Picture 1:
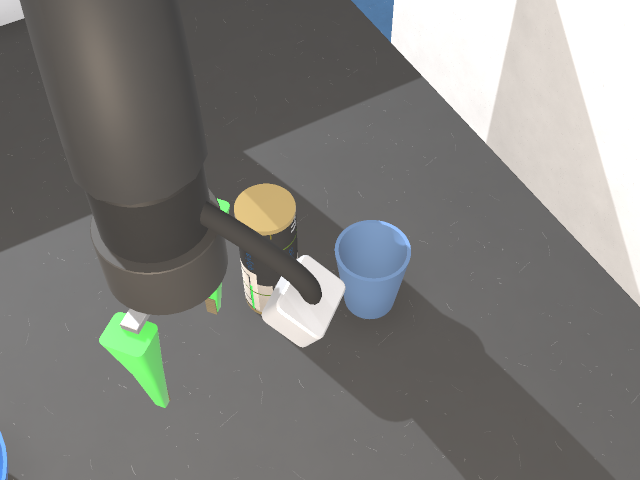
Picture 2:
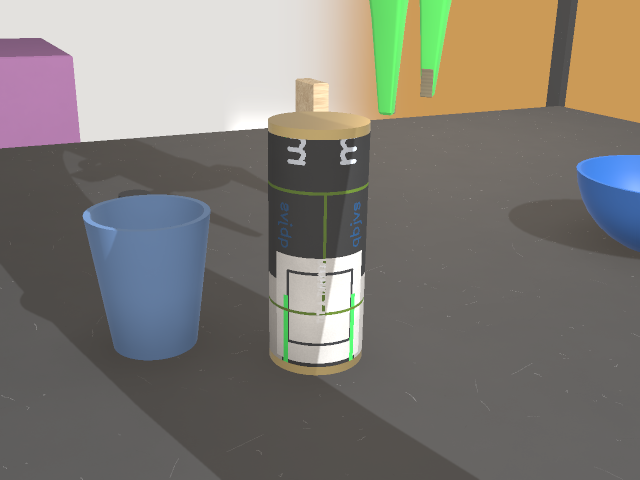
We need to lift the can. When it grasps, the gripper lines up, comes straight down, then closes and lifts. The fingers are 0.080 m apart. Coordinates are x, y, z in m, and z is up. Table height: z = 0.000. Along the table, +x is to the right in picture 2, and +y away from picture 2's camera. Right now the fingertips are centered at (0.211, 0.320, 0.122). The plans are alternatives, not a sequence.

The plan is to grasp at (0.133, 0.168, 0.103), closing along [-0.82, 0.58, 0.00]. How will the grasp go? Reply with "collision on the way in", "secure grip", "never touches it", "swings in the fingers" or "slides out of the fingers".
slides out of the fingers

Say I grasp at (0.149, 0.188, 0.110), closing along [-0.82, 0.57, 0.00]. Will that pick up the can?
Yes.

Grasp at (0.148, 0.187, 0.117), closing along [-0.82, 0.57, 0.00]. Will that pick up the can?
Yes

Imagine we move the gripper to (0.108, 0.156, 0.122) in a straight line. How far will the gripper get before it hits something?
About 0.072 m

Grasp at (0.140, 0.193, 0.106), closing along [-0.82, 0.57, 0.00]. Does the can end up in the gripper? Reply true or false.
true

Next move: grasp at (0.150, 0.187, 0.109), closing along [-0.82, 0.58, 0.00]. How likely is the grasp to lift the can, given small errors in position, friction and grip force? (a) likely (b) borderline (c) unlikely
a
